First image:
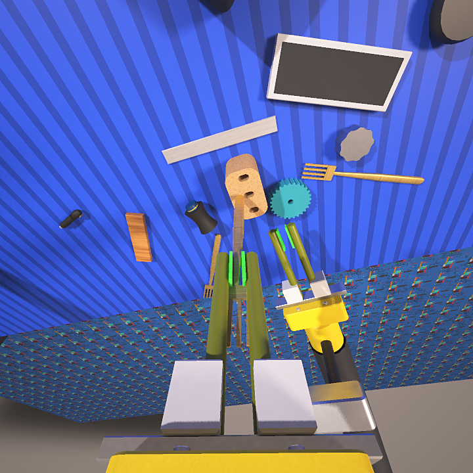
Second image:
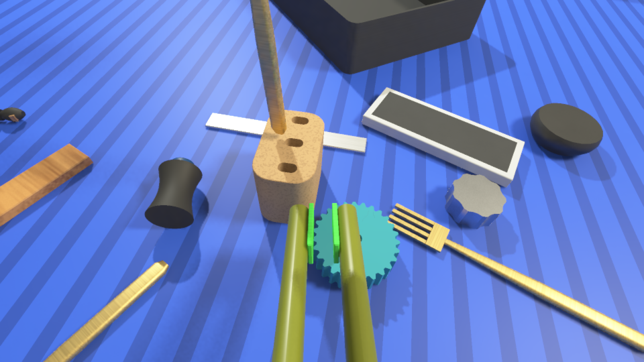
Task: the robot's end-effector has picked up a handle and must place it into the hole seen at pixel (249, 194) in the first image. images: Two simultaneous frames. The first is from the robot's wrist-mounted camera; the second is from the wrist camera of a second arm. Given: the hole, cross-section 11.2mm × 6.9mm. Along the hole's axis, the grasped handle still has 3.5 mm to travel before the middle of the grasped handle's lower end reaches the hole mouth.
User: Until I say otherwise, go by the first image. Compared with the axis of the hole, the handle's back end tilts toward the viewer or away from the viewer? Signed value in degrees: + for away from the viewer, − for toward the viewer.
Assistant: 1

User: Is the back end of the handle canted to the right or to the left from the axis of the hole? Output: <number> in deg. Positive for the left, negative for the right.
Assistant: 3

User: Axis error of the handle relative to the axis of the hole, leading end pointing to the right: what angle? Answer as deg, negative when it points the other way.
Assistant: 3

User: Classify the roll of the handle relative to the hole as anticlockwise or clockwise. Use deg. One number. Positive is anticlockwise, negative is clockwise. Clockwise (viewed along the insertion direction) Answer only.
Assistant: -11

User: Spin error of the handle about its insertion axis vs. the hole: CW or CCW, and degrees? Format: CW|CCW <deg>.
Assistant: CW 11

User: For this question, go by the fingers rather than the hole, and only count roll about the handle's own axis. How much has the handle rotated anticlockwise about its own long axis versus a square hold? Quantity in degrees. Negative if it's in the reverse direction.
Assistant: 7

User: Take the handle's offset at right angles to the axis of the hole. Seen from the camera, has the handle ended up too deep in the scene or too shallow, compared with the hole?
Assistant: Too shallow

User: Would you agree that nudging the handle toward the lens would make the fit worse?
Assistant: Yes
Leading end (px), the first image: (239, 196)
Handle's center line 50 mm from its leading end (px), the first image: (238, 224)
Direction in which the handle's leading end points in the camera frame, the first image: [0.03, -0.64, 0.77]
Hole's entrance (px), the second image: (294, 142)
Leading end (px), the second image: (279, 132)
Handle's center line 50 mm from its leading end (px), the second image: (267, 56)
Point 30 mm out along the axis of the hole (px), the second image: (293, 102)
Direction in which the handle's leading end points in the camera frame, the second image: [0.01, 0.61, 0.79]
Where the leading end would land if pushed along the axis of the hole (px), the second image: (280, 136)
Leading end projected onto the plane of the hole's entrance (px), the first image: (239, 194)

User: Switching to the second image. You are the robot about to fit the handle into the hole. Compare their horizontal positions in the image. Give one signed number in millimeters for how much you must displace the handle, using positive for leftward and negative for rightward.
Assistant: -8.2 mm
